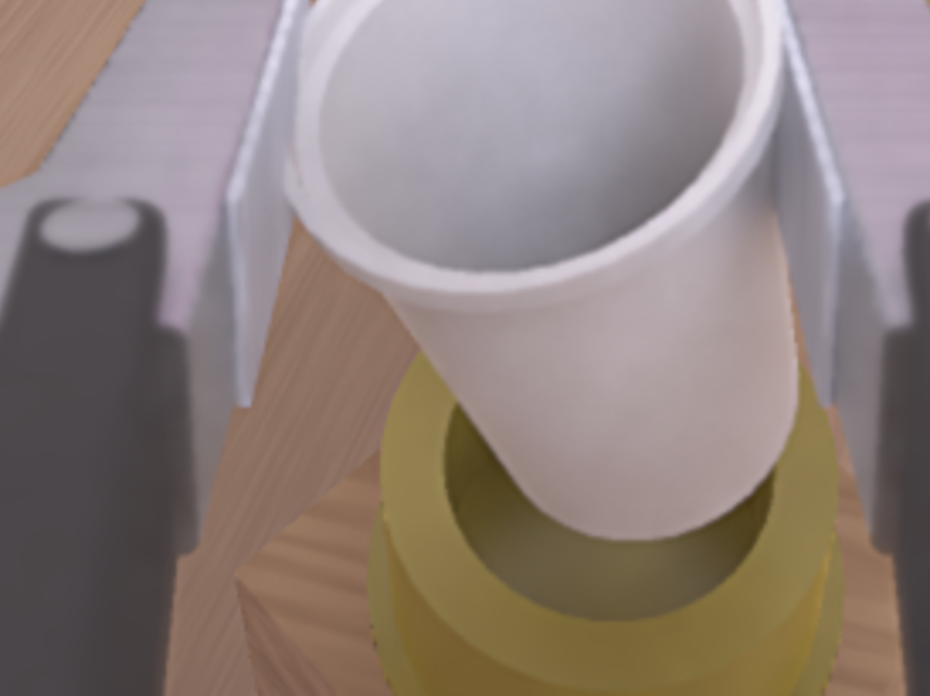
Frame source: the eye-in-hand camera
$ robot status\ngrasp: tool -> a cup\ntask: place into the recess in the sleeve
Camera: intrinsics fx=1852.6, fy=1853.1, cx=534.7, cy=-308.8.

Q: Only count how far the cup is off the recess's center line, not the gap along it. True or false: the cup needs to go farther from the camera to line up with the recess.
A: True
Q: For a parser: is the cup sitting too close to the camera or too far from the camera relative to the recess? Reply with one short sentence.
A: It is too close to the camera.
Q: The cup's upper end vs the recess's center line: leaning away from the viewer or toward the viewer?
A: toward
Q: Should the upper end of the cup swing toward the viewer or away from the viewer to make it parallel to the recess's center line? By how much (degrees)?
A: away, 2.4 degrees
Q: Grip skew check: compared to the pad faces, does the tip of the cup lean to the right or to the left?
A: right
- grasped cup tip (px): (644, 388)
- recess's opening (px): (608, 455)
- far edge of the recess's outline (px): (616, 312)
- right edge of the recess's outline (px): (775, 468)
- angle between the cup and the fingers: 68.1 degrees
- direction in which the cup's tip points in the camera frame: [0.24, 0.76, 0.60]
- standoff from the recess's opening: 11.6 mm
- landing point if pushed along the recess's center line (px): (639, 472)
